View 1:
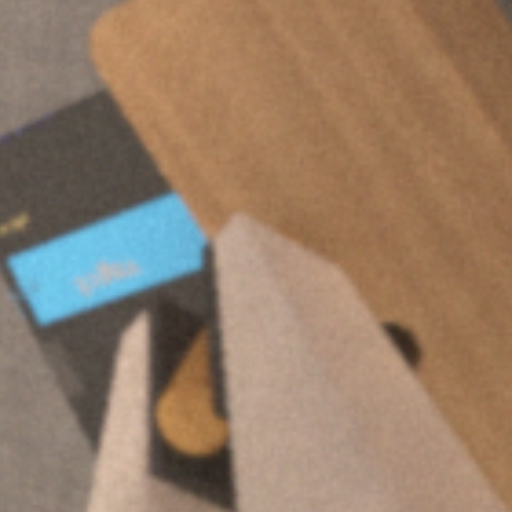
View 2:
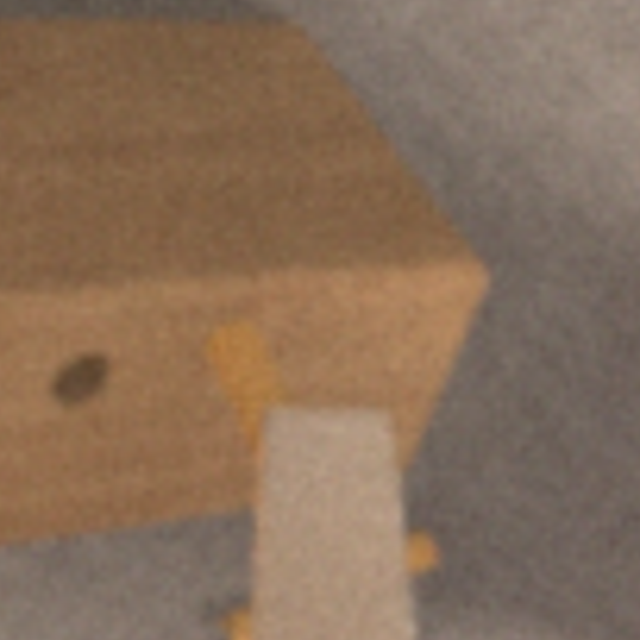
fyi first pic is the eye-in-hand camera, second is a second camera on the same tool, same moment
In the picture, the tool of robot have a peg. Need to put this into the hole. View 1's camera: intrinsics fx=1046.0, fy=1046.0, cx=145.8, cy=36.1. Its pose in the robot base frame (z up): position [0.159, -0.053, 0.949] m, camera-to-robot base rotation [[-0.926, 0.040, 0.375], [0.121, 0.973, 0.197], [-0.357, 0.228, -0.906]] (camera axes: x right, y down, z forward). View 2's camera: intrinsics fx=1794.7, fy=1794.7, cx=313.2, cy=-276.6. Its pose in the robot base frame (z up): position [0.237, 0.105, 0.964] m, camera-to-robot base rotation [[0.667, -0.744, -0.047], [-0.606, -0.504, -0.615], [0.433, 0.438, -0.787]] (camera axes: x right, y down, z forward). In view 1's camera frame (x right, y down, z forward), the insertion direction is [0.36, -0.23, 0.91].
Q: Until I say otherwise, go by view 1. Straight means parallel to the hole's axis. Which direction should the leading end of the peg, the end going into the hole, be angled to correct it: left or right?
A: right
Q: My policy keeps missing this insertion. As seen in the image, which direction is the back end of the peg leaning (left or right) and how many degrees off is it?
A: Right, 2 degrees
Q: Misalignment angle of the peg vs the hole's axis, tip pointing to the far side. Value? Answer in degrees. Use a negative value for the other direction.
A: +4
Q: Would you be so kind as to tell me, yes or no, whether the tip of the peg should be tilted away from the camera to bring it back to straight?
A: No
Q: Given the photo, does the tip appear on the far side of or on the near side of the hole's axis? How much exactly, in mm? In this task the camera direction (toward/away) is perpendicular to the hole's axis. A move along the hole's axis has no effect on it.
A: 4.5 mm to the near side
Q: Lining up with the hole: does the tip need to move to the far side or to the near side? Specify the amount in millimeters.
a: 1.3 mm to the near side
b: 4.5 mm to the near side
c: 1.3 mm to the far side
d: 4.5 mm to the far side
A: d
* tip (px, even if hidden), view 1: [280, 252]
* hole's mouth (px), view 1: [390, 350]
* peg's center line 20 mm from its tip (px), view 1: [229, 350]
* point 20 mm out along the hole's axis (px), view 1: [350, 486]
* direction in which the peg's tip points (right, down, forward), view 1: [0.31, -0.17, 0.94]
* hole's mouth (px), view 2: [84, 381]
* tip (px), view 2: [228, 336]
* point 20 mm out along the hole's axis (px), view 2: [172, 573]
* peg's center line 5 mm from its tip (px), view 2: [251, 381]
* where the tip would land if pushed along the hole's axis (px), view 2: [227, 334]
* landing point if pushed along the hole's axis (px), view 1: [281, 251]
